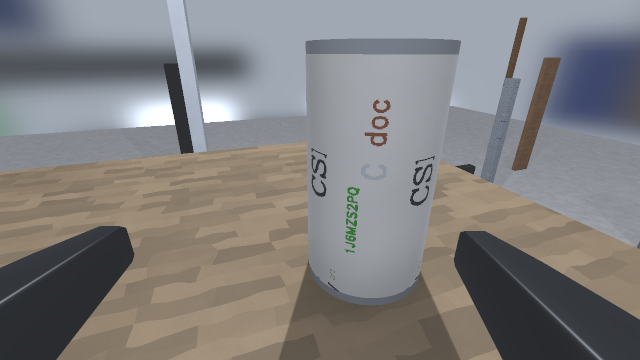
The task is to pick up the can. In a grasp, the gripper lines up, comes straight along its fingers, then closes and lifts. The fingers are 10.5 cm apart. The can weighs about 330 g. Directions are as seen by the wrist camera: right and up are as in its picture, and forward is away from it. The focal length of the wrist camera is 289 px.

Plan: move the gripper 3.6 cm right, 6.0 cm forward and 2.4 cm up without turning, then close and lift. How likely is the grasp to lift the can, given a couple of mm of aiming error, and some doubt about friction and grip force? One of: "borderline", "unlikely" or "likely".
likely

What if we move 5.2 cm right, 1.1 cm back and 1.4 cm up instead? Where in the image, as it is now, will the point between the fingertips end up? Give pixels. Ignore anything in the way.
[473, 202]

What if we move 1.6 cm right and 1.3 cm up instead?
[343, 203]

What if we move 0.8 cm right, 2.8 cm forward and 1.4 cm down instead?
[317, 262]

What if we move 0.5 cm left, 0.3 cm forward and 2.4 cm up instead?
[279, 169]

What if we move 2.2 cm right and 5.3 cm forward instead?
[345, 220]

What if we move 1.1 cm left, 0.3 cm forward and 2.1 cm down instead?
[260, 304]
